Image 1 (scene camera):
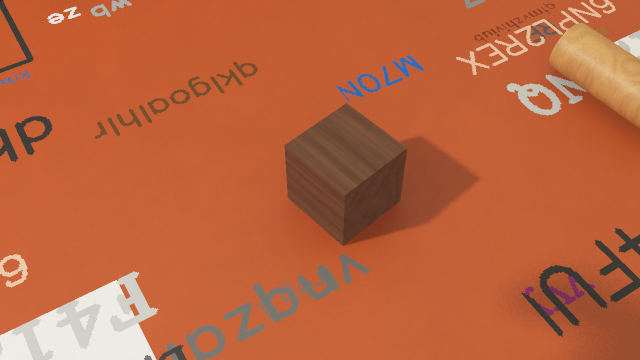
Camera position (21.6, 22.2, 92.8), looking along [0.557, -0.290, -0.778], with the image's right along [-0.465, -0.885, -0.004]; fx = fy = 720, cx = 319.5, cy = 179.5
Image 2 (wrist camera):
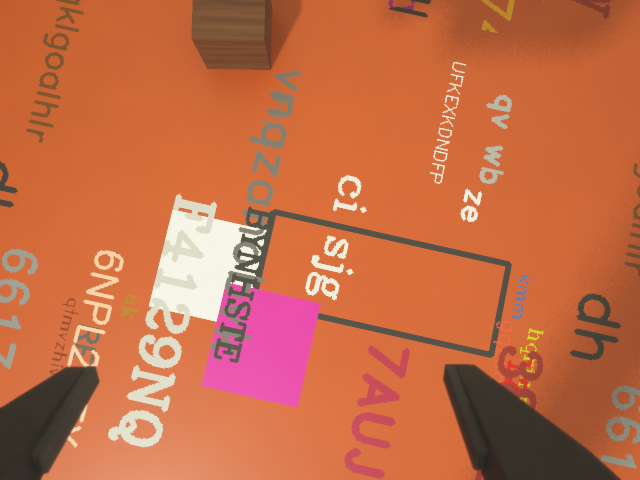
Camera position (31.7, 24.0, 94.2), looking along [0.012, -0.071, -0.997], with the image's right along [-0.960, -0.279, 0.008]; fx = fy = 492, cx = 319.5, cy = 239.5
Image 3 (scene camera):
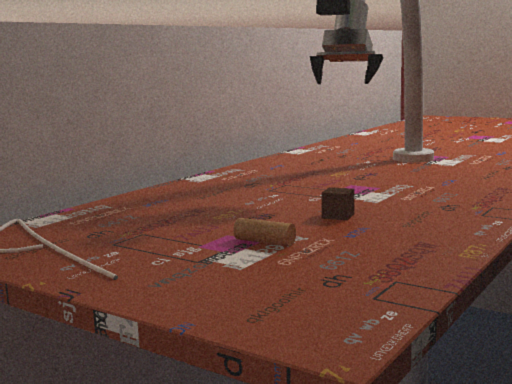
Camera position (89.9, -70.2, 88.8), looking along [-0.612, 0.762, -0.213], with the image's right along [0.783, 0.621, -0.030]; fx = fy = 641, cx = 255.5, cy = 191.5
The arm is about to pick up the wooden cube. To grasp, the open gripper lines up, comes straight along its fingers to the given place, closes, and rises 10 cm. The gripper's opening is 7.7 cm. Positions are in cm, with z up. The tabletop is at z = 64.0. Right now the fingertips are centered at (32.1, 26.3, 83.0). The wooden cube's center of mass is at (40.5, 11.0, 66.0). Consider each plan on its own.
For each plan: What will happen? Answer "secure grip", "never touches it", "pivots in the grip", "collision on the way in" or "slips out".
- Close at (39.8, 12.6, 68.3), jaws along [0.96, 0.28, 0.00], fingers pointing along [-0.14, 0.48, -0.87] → never touches it
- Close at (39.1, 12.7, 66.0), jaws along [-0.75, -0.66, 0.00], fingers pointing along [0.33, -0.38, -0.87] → slips out
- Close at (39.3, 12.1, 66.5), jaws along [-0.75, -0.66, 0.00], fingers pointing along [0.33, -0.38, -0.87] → slips out
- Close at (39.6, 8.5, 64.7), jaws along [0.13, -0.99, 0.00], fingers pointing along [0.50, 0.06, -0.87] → collision on the way in
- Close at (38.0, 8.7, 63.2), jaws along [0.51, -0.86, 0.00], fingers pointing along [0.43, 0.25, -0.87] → collision on the way in
